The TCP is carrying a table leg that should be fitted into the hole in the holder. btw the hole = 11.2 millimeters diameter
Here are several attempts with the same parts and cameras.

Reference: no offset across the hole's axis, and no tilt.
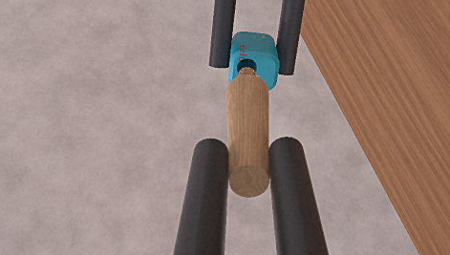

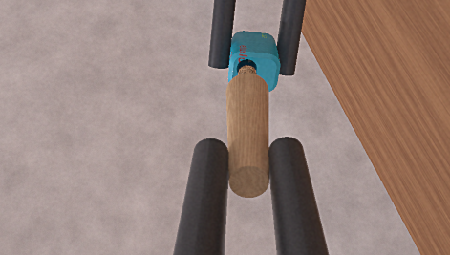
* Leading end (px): [247, 73]
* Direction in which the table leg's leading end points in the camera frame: [-0.01, -0.44, 0.90]

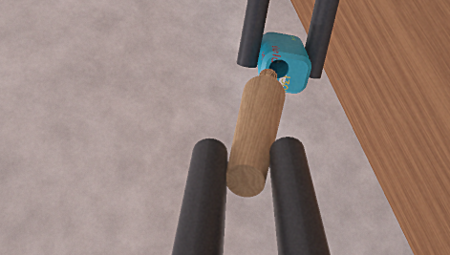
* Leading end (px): [267, 76]
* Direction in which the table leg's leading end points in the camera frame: [0.13, -0.41, 0.90]
